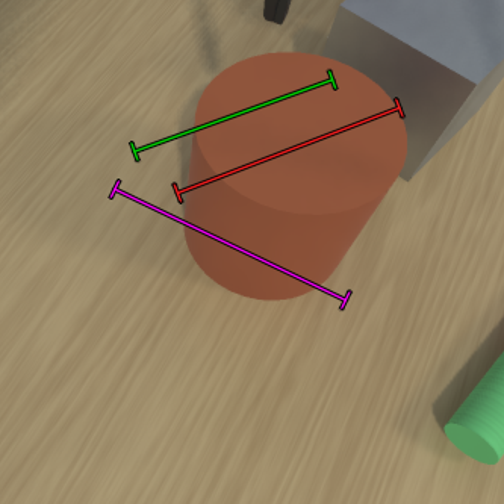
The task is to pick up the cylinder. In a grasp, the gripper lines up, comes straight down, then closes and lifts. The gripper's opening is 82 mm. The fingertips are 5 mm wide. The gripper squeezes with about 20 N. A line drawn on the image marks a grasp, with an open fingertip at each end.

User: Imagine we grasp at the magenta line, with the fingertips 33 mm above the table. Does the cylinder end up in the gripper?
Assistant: No.
